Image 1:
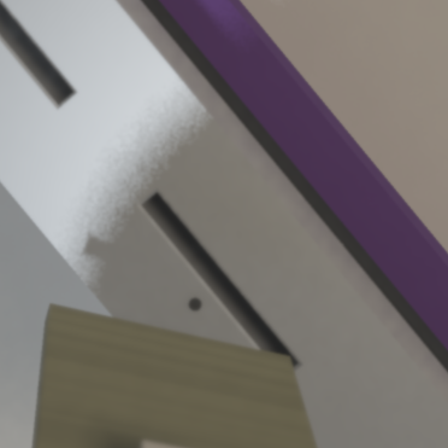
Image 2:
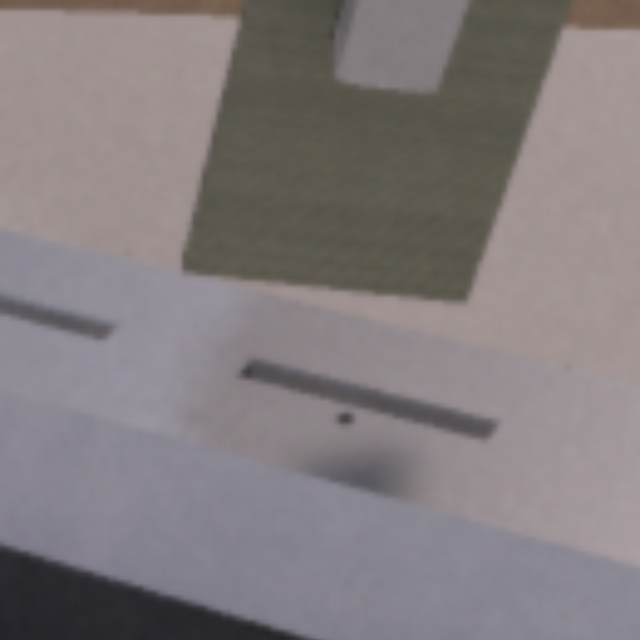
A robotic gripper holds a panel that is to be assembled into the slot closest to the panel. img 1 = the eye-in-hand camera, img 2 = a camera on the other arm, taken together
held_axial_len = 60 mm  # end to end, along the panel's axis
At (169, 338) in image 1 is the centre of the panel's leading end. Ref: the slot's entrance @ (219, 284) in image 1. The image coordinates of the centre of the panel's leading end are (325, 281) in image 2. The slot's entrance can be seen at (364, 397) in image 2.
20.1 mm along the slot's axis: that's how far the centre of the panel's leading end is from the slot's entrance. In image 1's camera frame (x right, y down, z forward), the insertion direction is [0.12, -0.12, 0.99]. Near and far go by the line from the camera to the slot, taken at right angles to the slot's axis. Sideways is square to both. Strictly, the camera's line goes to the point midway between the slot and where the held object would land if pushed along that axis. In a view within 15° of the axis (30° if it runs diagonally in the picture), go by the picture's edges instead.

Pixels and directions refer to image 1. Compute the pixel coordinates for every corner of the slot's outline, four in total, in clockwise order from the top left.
(140, 205), (156, 191), (299, 363), (282, 376)
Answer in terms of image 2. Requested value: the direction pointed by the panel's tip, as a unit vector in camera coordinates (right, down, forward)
[-0.21, 0.67, 0.71]
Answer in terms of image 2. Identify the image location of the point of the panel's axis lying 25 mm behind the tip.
(373, 117)
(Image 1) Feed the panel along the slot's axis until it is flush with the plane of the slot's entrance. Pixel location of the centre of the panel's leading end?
(188, 301)
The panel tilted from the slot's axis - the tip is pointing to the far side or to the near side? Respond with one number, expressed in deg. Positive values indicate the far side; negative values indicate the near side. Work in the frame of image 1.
-9
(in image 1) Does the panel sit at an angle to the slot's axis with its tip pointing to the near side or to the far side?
Near side
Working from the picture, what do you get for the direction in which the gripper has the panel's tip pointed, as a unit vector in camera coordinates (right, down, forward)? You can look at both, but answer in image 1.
[-0.08, -0.37, 0.93]
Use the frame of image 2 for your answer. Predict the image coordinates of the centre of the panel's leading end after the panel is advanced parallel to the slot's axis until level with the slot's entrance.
(335, 420)
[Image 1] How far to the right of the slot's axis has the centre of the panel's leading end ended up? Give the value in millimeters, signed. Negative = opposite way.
-3
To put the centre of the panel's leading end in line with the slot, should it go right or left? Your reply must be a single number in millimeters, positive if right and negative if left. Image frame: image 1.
3
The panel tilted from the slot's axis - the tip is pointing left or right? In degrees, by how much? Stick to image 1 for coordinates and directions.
Left, 16°
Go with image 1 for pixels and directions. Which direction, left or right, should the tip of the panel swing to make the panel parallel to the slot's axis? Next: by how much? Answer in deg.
Right, 16°
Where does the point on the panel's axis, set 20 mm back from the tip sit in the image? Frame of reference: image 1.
(179, 427)
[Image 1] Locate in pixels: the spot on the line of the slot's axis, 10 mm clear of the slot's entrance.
(213, 300)
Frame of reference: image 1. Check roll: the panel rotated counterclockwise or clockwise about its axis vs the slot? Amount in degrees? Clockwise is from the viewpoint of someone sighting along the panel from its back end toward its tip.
Counterclockwise, 33°
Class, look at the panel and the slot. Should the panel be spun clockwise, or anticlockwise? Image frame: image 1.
clockwise
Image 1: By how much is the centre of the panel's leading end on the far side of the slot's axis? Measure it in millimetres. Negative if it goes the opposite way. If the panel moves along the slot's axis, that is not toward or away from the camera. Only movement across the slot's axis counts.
5
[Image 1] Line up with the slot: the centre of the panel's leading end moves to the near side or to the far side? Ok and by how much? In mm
Near side, 5 mm
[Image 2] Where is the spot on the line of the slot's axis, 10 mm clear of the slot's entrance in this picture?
(359, 329)
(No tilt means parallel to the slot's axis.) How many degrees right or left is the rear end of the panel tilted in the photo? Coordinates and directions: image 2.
16° right.
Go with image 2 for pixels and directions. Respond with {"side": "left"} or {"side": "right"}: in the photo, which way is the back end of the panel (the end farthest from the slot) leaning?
{"side": "right"}
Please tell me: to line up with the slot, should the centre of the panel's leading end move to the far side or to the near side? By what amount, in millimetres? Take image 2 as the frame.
Far side, 4 mm
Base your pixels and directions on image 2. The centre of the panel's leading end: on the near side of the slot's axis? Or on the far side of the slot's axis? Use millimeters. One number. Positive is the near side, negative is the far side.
4
